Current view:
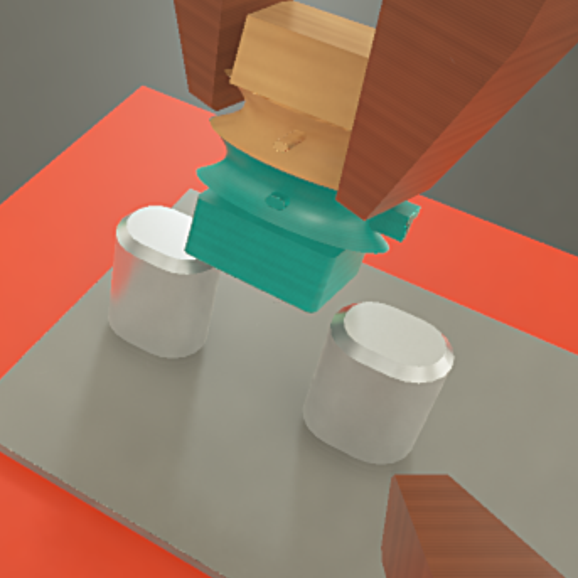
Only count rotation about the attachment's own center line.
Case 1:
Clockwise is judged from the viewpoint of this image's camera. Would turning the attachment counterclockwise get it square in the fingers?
no
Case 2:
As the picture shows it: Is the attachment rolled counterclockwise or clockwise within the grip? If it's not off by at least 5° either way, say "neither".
counterclockwise
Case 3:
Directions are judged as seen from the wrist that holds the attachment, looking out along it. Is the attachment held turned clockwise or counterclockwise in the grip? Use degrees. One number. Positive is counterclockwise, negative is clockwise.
18
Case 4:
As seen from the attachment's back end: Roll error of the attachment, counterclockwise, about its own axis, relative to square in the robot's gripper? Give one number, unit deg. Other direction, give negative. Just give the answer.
18
